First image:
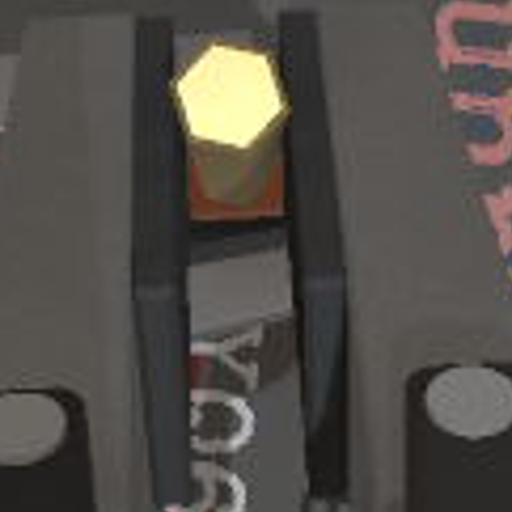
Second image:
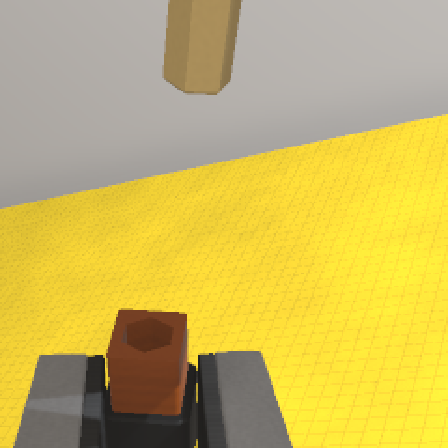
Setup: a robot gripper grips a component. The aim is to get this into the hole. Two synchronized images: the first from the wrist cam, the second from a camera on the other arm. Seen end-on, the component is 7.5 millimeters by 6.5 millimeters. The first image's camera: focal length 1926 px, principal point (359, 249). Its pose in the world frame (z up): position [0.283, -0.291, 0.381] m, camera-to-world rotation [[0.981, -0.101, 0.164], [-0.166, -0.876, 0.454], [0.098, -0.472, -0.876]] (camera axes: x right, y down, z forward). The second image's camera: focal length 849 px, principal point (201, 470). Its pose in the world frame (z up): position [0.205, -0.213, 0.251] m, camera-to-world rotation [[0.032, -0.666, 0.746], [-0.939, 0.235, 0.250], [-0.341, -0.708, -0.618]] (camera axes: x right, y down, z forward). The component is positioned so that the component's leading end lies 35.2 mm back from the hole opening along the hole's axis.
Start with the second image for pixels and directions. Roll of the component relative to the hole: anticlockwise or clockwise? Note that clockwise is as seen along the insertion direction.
Clockwise
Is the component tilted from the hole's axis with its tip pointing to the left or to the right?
Left
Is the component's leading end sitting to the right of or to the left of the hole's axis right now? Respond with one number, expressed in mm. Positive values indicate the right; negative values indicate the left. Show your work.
Tip at (196, 82), hole at (147, 334)
Gap along the axis ≈ 35.2 mm
Pushed straight in, it lands at (196, 338)
Its miss has a component of 48.8 px to the right
Scale that way ≈ 7.15 px/mm
Offset = 48.8 / 7.15 = 6.8 mm
Answer: 6.8
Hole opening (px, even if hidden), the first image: (235, 161)
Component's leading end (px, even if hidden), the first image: (233, 169)
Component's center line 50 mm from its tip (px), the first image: (230, 122)
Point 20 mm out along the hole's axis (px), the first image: (234, 128)
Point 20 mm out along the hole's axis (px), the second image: (140, 205)
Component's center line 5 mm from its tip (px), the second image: (201, 34)
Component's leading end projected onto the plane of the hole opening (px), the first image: (236, 221)
